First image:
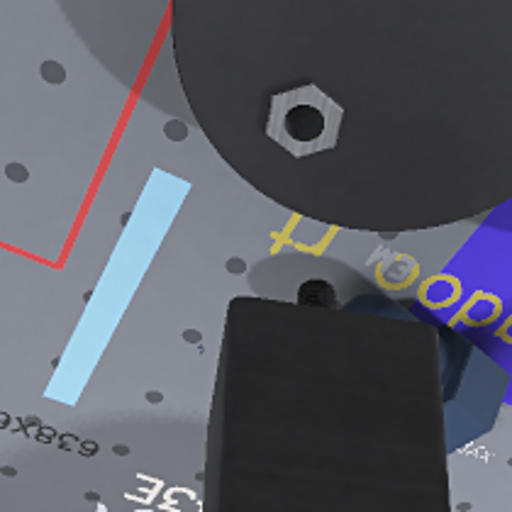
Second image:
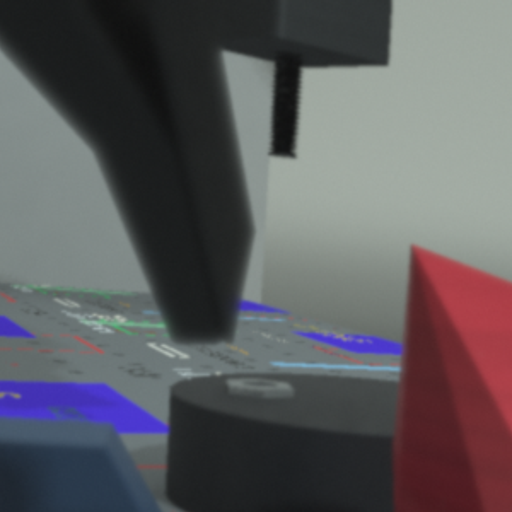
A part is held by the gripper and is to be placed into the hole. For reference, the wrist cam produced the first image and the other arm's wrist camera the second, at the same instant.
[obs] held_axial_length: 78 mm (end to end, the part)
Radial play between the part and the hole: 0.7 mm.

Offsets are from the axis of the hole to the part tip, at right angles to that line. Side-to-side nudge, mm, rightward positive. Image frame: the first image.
-2.3 mm

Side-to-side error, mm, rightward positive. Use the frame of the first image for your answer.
2.3 mm

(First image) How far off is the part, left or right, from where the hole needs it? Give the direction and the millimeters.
2.3 mm right
